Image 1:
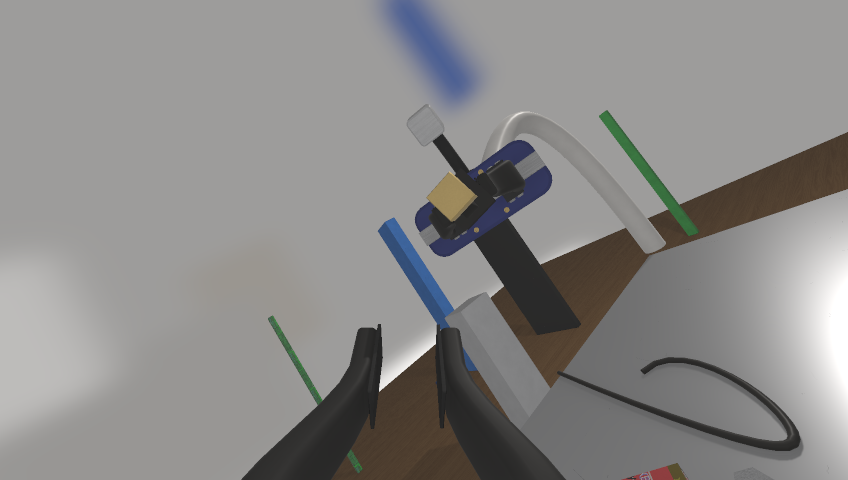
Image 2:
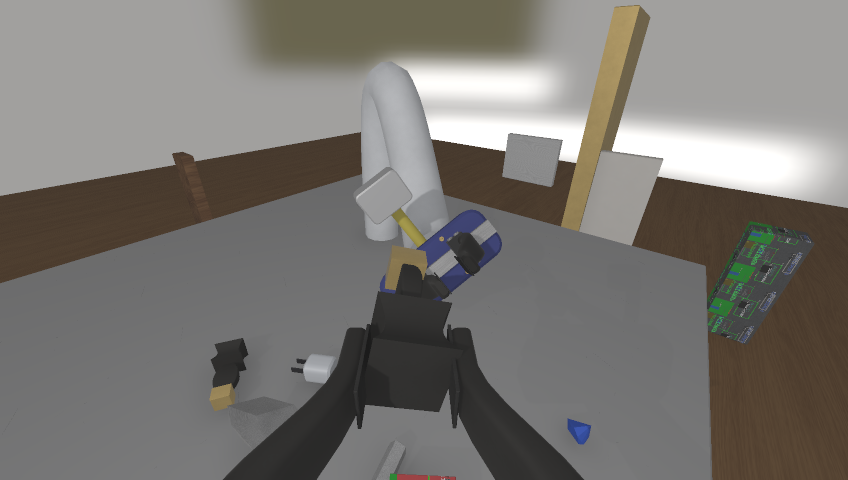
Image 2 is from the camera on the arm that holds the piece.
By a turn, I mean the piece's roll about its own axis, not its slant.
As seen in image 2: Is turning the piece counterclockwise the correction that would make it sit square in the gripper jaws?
Yes

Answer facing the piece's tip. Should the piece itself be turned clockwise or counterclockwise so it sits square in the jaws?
Clockwise

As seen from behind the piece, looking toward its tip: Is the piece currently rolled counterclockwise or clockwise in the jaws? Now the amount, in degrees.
Clockwise, 13°

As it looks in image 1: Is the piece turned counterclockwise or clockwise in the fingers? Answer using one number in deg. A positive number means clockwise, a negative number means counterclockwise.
-13
